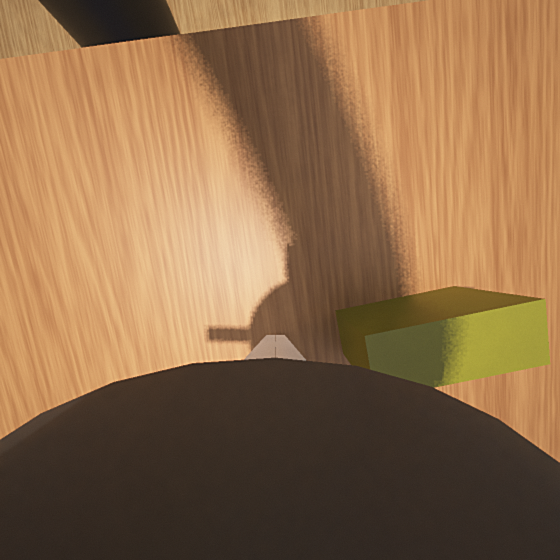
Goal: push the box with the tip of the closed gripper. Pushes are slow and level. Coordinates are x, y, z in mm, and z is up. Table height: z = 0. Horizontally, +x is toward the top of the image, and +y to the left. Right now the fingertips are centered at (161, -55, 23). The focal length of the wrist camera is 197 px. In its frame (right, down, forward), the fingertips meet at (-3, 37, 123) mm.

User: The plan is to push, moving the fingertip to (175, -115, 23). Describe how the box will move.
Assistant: It slides, and turns clockwise by about 10° (seen from above).

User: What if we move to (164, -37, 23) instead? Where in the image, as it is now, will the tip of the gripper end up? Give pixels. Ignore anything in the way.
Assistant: (245, 334)

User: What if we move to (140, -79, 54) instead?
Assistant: (324, 406)

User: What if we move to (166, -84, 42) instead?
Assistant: (328, 345)
